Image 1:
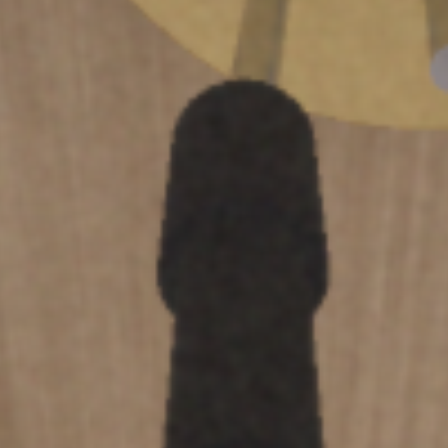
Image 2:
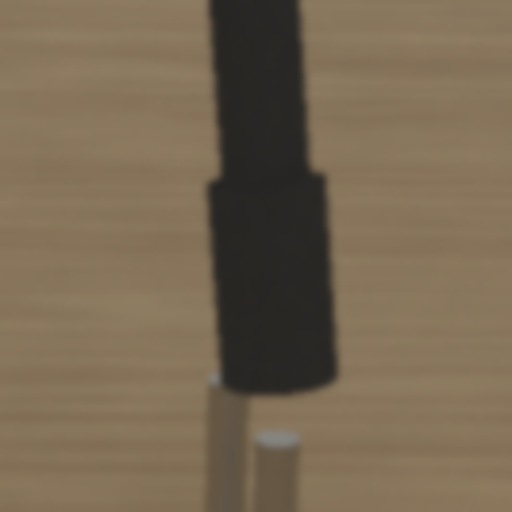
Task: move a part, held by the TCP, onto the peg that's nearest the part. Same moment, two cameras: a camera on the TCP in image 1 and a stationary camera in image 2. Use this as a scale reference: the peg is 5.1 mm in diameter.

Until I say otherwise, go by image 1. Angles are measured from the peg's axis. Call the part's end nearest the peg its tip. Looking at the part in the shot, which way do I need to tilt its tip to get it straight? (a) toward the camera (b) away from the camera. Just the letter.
a

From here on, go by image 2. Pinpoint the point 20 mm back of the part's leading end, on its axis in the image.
[267, 203]

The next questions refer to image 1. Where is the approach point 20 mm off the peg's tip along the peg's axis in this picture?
[231, 228]

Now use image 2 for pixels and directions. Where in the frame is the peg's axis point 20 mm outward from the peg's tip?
[282, 266]

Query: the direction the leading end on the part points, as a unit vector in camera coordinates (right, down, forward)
[0.09, 0.97, 0.24]

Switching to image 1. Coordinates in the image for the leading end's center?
[243, 145]

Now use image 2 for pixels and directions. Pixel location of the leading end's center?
[279, 381]

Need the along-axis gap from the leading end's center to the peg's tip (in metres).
0.0068 m

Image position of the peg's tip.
[277, 438]

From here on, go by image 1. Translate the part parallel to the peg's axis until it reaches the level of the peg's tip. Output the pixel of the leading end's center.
[249, 109]

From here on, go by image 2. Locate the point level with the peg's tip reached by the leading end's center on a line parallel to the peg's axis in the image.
[277, 438]

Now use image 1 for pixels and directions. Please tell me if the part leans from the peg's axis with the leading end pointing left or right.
Left

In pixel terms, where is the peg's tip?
[250, 109]

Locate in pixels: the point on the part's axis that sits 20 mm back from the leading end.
[243, 258]

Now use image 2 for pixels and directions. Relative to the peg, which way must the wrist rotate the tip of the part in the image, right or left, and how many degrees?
Left, 6 degrees

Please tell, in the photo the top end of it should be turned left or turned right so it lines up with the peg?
right
